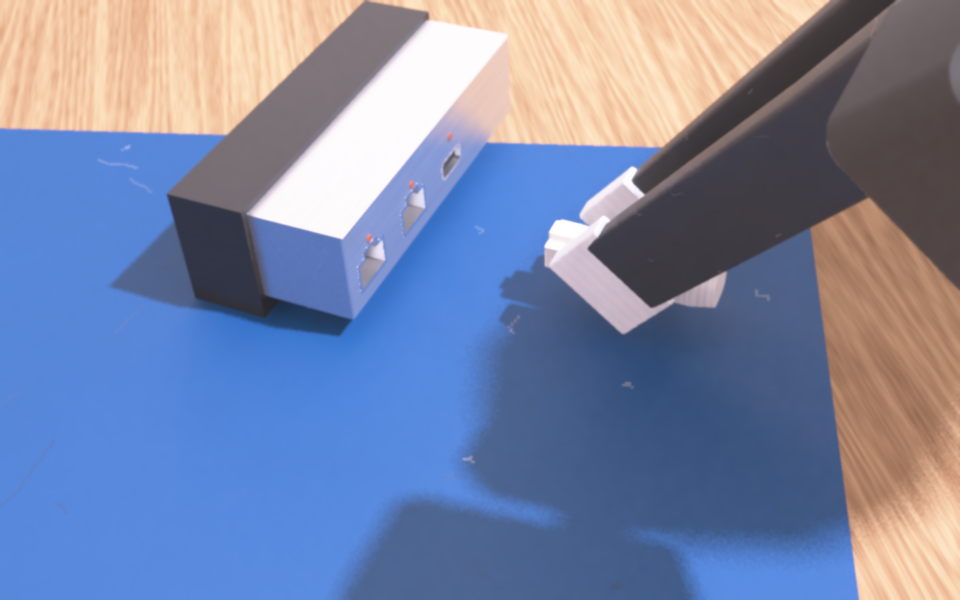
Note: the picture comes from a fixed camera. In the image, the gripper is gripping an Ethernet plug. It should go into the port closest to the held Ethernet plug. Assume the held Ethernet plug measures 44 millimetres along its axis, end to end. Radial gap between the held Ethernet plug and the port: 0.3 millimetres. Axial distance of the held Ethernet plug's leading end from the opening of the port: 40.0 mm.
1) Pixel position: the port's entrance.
(413, 210)
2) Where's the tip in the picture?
(552, 243)
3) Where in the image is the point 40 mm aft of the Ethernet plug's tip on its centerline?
(703, 279)
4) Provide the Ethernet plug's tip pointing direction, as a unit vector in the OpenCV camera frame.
[-0.91, -0.24, 0.33]
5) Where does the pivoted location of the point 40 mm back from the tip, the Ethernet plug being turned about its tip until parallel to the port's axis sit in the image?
(703, 279)
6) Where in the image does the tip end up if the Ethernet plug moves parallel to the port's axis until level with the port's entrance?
(413, 209)
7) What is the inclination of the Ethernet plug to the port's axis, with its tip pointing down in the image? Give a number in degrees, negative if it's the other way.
0
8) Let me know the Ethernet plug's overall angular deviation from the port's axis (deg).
0 degrees
